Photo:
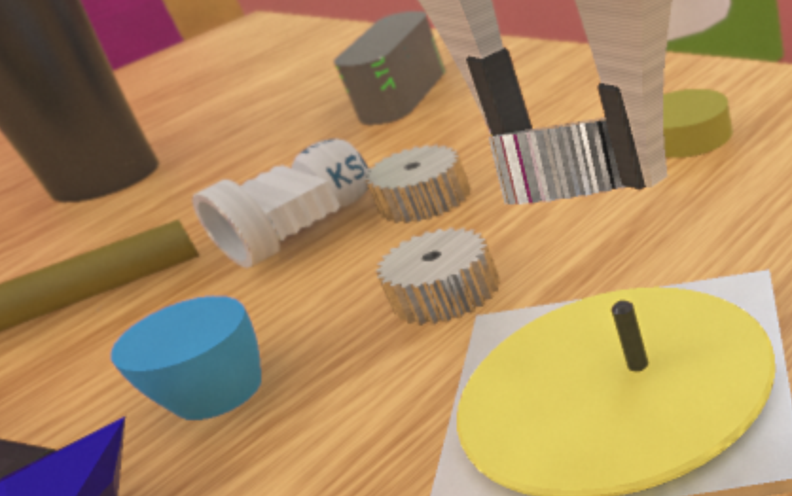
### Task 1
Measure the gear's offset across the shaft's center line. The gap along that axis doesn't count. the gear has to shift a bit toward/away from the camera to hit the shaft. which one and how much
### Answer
away, 5 mm
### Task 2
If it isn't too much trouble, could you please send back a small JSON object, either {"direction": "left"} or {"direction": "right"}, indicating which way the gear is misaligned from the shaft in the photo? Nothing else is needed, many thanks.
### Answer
{"direction": "left"}
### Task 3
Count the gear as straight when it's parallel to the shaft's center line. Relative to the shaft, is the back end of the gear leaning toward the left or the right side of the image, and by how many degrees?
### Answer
Toward the right side, 3 degrees
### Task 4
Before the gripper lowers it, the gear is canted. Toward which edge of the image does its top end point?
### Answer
Right
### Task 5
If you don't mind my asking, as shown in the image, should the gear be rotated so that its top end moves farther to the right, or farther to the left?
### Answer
Its top end should move 3° farther to the left.
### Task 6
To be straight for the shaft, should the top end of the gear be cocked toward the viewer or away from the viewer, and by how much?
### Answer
Toward the viewer, 21°
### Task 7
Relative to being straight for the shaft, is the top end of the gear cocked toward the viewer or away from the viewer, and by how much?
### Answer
Away from the viewer, 21°
